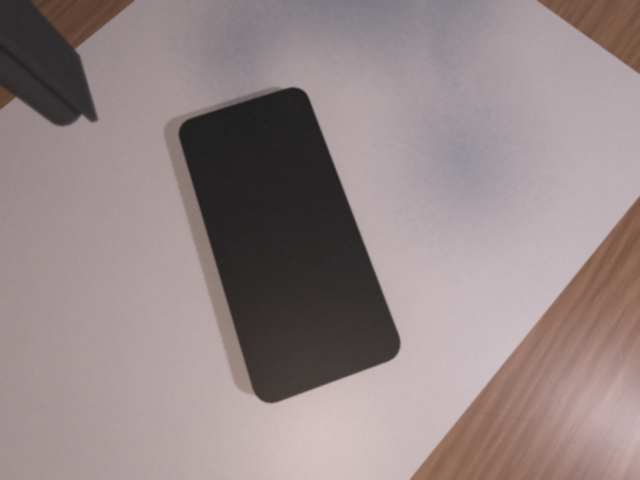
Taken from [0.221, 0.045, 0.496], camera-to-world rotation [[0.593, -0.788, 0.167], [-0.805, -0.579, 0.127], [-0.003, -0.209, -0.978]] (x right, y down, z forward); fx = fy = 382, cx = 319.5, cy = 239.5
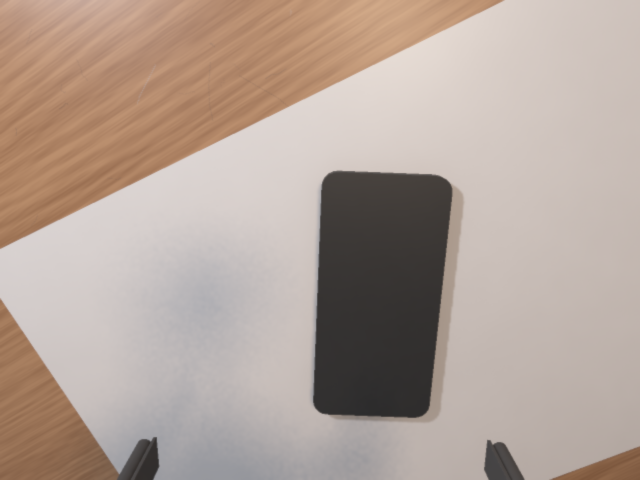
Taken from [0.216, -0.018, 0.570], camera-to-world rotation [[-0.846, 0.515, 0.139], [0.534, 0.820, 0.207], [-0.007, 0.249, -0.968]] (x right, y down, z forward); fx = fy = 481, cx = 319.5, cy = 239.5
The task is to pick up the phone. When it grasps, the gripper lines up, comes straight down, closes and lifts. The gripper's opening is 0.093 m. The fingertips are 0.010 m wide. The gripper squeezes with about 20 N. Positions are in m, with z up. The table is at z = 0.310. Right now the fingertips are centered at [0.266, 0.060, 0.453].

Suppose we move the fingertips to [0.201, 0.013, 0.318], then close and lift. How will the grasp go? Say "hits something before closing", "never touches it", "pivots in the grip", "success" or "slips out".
never touches it

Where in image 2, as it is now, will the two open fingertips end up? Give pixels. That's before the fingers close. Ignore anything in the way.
[289, 153] and [469, 154]

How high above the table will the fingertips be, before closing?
0.008 m

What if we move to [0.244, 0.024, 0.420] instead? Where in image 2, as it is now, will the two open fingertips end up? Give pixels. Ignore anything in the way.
[178, 274] and [461, 276]

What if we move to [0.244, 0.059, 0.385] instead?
[253, 315] and [478, 317]

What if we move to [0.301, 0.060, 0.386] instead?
[144, 383] and [361, 385]

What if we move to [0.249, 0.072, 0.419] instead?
[248, 389] and [512, 391]
